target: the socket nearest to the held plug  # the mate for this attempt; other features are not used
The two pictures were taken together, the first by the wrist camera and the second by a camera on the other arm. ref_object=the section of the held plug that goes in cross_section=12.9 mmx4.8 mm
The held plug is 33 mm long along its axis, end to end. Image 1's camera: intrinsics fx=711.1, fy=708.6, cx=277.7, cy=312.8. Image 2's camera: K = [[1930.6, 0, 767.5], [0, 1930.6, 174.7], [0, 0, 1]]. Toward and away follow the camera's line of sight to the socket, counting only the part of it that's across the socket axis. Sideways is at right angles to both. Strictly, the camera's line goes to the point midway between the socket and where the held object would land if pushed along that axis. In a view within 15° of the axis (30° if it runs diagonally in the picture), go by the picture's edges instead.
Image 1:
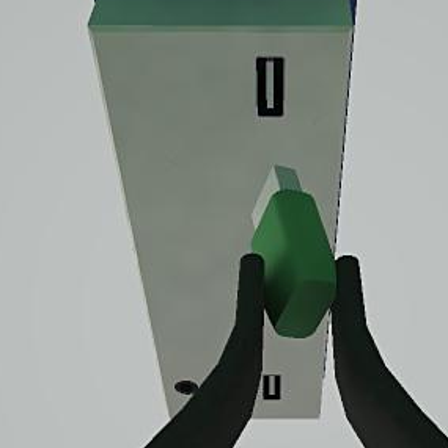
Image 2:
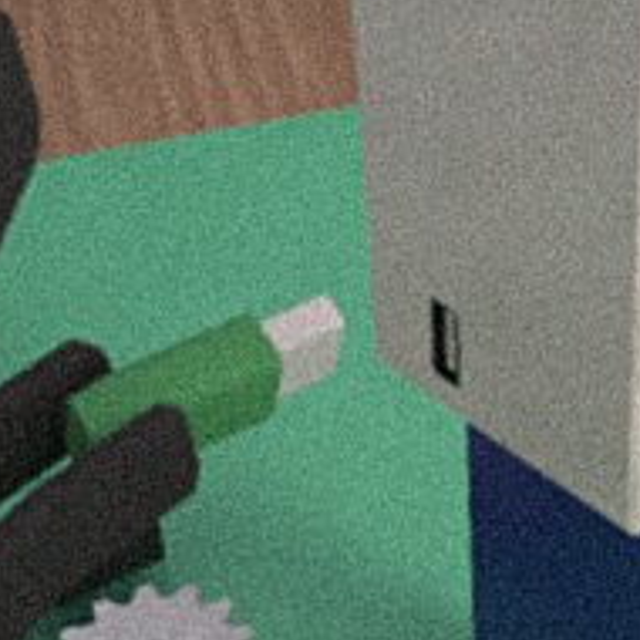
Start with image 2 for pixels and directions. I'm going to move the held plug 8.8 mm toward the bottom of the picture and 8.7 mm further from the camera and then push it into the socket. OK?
No. Swing the held plug's rear end 6.2° toward the bottom of the picture and 7.9° nearer to the camera, pivoting on its tip. Roll it 21.4° anticlockwise, as seen from its rear end. Then make that move, and slide it straight in.

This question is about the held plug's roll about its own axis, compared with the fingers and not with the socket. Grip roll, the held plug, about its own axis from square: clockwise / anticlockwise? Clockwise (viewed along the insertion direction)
Clockwise

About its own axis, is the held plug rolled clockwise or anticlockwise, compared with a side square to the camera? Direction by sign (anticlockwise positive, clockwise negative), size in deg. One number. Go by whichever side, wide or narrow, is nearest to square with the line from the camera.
25.0

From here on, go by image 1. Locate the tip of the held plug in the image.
(272, 192)

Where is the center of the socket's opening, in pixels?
(270, 87)

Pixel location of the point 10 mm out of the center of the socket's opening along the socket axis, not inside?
(269, 115)

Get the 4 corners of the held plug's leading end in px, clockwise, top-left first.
(273, 163), (296, 168), (272, 219), (250, 215)

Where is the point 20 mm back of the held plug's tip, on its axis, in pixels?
(291, 259)

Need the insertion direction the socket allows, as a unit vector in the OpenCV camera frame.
[0.00, -0.75, 0.66]

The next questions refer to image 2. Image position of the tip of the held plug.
(330, 333)

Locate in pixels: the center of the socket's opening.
(445, 343)

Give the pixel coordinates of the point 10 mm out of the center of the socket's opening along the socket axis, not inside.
(389, 378)

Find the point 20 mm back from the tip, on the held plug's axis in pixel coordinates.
(182, 400)

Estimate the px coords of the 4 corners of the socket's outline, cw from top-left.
(430, 295), (458, 313), (460, 389), (433, 371)

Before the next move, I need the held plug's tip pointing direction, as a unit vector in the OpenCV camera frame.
[0.76, -0.36, 0.54]

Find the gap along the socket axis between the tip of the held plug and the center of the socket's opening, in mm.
18.3 mm

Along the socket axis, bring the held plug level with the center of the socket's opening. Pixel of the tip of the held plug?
(439, 269)

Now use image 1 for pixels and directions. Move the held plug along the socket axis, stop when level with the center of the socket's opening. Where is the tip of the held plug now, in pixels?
(273, 139)
